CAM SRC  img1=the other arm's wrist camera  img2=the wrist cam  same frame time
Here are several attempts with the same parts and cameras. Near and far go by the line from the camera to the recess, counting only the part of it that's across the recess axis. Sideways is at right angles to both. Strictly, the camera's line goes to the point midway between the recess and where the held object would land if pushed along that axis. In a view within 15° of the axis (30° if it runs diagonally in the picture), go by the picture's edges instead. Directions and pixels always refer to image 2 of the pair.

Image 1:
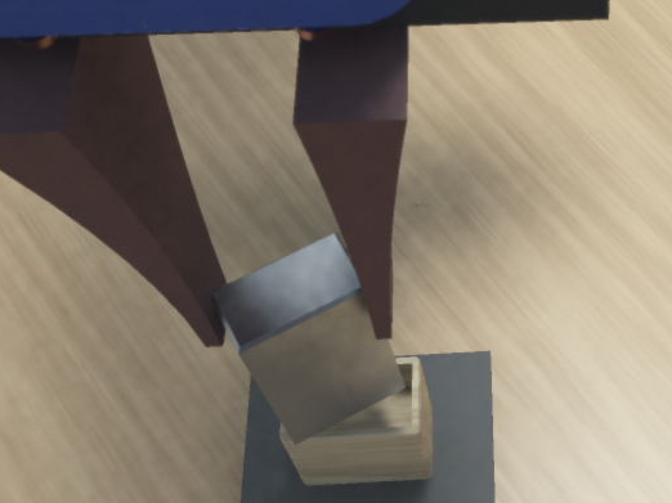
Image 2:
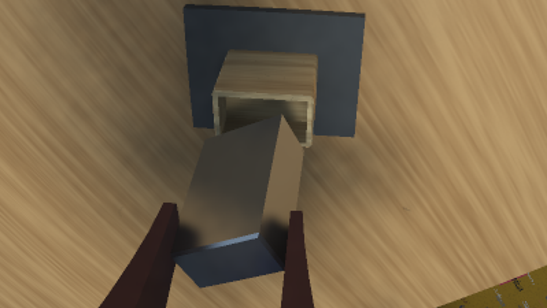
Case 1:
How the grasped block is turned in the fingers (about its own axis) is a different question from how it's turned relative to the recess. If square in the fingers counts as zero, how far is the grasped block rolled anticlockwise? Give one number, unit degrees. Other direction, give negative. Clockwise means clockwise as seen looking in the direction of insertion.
+27
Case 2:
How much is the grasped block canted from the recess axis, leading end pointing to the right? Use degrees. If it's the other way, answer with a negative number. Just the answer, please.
+1
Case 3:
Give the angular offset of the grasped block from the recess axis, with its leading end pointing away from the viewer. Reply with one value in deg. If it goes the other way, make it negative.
-3
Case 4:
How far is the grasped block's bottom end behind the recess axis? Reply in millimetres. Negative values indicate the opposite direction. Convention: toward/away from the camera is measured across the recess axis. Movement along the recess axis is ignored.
+3
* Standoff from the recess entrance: 8 mm

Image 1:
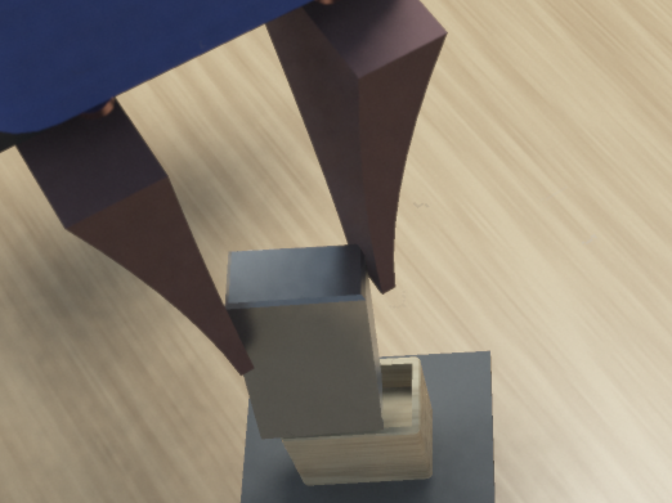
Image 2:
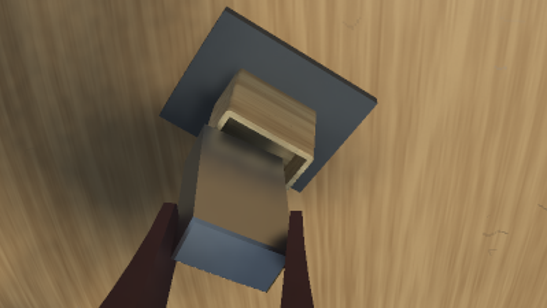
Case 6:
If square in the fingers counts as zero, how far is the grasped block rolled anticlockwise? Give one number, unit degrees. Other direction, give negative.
-28
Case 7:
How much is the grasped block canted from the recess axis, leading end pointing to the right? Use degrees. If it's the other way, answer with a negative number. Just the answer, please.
-6
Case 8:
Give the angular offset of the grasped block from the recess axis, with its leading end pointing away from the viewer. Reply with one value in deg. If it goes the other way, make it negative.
+7
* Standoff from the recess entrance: 2 mm

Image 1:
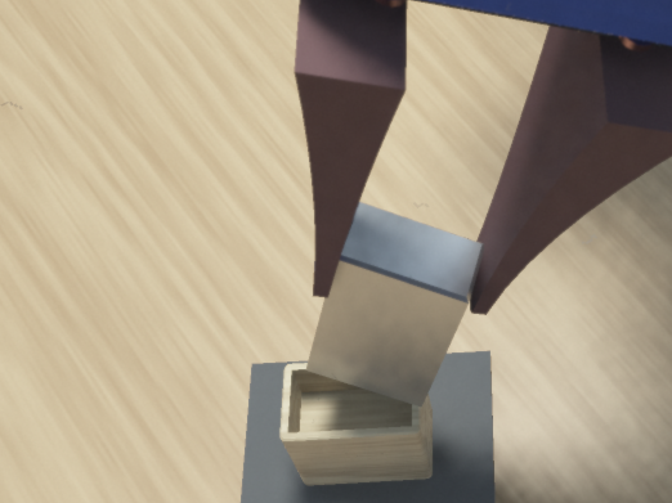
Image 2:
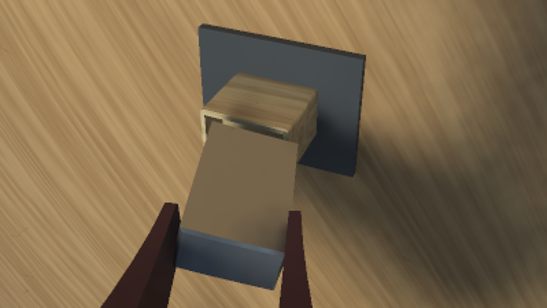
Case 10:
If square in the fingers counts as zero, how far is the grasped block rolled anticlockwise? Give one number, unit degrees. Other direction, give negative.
-15
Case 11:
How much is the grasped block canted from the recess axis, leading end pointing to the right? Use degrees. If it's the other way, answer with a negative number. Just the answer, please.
-15
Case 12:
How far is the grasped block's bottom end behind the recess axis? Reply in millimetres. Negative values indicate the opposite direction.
-7
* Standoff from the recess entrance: 7 mm

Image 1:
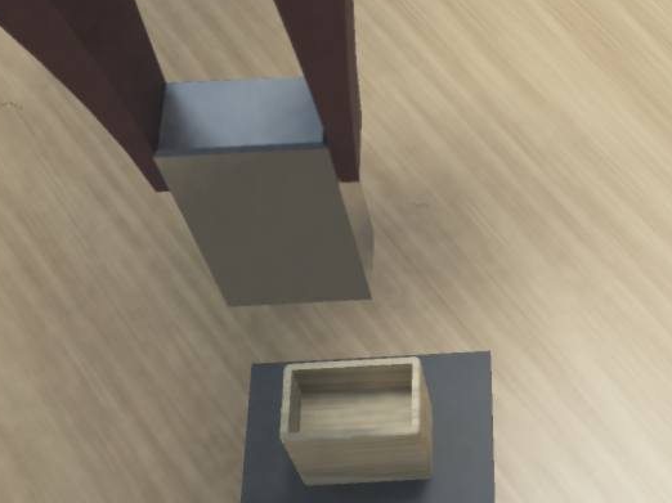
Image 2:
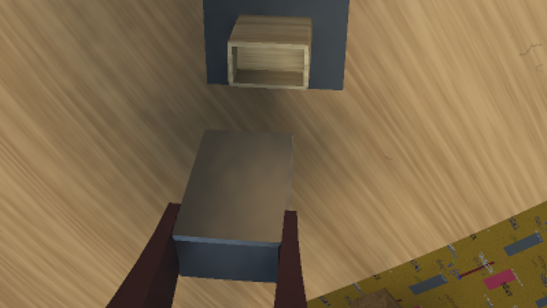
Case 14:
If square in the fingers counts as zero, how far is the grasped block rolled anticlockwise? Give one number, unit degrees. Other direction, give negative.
0
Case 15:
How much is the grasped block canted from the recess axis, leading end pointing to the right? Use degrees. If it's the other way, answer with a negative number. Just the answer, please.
0
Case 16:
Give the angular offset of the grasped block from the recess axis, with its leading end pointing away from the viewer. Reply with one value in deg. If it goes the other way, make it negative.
0
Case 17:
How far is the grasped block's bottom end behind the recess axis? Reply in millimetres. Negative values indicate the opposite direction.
0
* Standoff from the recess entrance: 51 mm

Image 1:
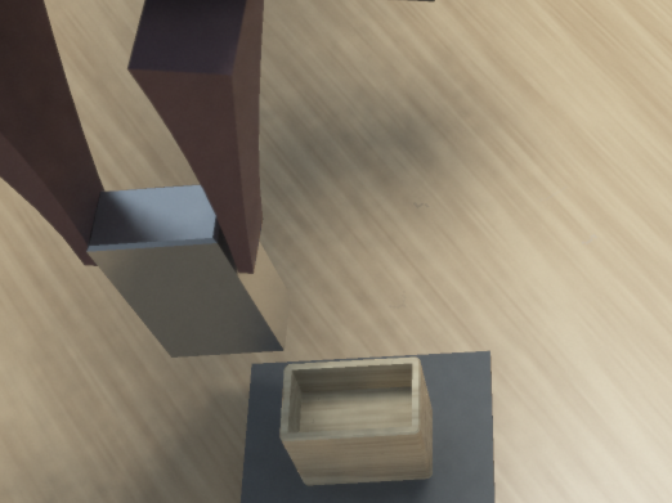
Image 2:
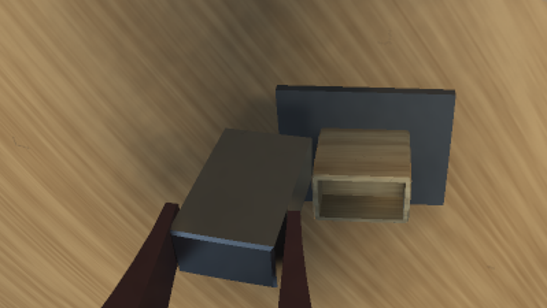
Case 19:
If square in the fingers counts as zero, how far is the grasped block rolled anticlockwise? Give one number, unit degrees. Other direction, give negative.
+2
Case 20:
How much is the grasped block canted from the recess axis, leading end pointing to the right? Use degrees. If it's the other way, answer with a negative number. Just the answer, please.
+5
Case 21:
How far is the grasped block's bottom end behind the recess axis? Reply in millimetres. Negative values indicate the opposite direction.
-14
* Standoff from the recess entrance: 1 mm
